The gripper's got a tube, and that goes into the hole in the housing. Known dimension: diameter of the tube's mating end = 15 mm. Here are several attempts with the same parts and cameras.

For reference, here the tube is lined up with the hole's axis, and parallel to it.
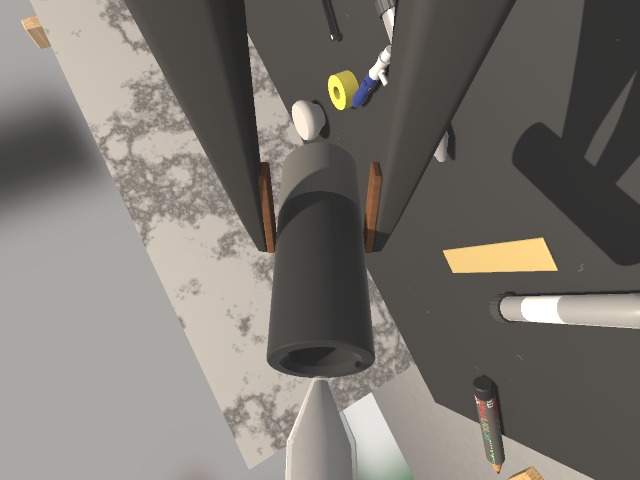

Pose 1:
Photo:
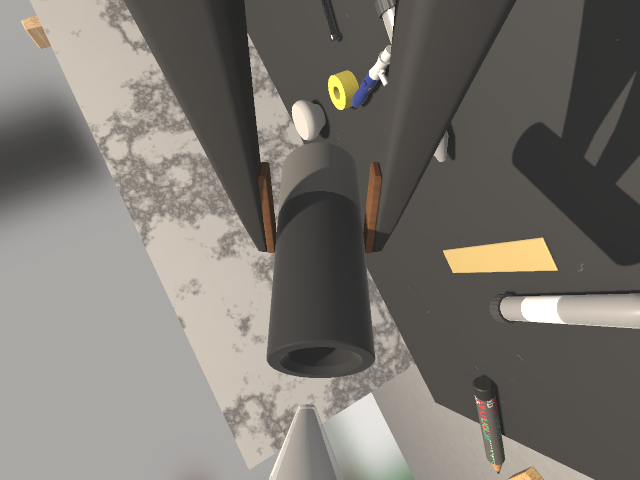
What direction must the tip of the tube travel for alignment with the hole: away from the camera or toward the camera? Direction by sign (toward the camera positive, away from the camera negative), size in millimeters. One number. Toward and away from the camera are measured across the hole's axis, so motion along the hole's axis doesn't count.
-0.5
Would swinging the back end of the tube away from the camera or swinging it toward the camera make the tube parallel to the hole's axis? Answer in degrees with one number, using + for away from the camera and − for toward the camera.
-1
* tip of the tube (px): [306, 405]
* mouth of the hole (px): [320, 362]
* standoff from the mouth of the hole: 10.1 mm

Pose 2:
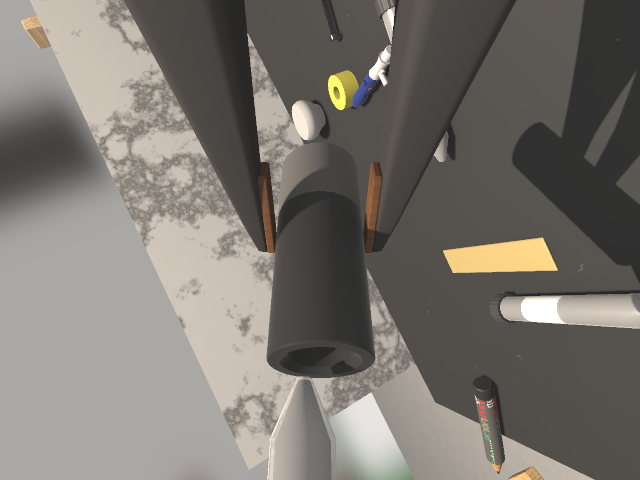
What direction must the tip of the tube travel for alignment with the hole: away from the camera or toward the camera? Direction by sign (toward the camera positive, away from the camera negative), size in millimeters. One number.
5.0
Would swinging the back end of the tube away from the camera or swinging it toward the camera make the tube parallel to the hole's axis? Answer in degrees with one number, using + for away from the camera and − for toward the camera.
0
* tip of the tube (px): [304, 378]
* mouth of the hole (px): [320, 362]
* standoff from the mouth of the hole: 2.3 mm

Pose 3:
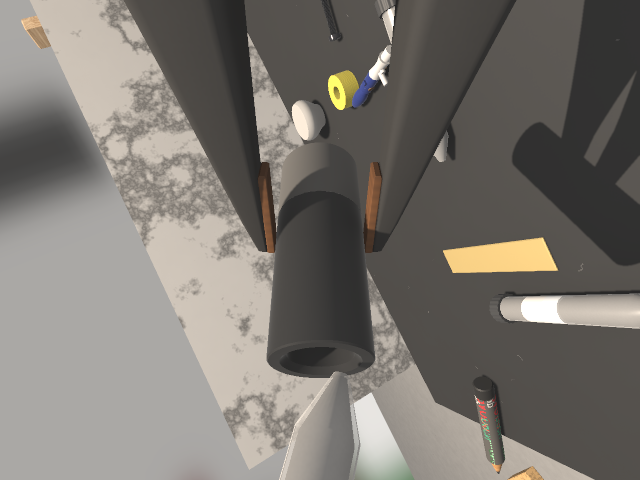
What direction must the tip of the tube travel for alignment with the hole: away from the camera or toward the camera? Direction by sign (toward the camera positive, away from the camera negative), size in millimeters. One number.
0.7
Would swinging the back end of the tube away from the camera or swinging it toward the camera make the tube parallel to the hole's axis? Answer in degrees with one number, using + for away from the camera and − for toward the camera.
-1
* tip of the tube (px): [341, 374]
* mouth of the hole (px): [320, 362]
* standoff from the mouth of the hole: 2.8 mm
